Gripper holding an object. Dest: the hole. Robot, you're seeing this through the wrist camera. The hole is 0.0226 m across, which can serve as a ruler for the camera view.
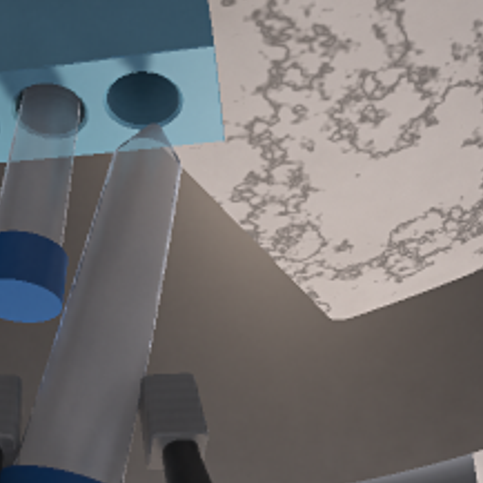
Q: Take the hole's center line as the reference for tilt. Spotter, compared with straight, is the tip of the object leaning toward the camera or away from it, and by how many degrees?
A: Away from the camera, 10°
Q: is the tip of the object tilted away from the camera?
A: yes
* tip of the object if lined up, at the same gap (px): (142, 130)
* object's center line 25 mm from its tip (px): (141, 185)
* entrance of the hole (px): (143, 101)
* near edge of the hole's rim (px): (143, 73)
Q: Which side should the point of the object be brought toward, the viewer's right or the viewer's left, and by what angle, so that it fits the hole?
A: The viewer's left, 7°
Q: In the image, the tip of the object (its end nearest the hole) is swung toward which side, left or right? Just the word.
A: right
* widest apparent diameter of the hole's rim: 73 px
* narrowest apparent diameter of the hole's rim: 53 px
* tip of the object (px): (154, 130)
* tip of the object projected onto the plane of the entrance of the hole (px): (154, 101)
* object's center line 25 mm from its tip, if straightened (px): (153, 197)
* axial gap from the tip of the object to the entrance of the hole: 12.3 mm
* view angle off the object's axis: 36 deg
